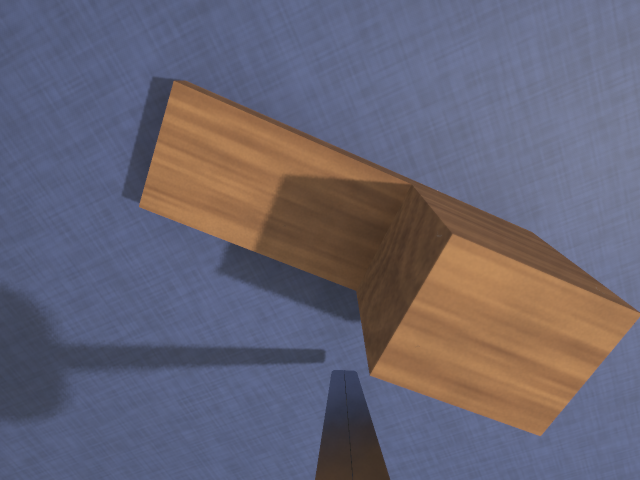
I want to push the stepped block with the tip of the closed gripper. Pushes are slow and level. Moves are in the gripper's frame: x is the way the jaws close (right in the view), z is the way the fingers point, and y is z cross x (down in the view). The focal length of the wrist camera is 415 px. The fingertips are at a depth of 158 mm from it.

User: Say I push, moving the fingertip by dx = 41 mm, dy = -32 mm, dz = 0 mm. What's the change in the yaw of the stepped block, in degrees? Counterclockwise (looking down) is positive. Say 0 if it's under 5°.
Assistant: 17

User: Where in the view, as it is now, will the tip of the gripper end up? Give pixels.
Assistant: (463, 304)

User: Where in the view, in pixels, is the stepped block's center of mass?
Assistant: (418, 266)

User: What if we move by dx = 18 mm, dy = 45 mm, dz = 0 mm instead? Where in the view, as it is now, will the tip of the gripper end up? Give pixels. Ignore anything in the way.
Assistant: (380, 462)
